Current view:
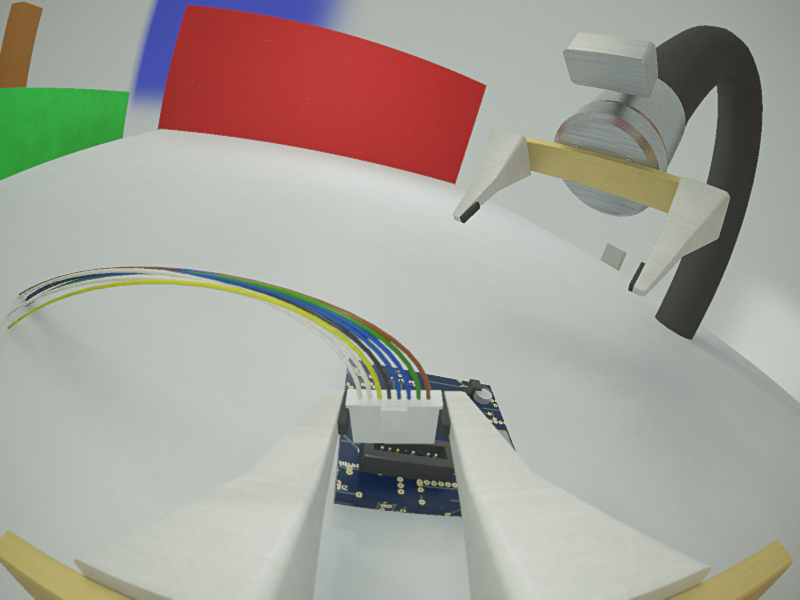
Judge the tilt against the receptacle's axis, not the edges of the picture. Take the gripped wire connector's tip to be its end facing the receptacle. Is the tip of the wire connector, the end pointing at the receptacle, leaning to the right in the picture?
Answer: Yes

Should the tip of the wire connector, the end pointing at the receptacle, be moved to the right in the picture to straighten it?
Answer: No

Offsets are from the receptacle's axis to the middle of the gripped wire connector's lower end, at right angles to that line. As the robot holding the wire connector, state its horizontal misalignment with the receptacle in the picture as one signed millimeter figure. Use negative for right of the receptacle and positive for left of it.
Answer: +6.1 mm

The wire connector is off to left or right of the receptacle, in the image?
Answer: Left

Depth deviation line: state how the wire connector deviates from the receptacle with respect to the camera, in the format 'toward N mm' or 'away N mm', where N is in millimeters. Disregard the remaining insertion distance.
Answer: toward 4.4 mm

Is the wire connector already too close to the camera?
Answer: Yes

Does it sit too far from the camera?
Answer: No.

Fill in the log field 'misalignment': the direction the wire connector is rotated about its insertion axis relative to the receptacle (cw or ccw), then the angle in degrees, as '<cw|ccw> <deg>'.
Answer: cw 1.8

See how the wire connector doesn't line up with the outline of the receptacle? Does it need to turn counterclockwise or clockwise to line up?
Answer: counterclockwise

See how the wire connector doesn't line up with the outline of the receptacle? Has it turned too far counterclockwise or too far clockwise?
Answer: clockwise

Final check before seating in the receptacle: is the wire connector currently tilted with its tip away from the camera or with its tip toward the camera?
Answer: It is tilted with its tip 13.2° away from the camera.

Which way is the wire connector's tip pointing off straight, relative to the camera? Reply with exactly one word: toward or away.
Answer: away
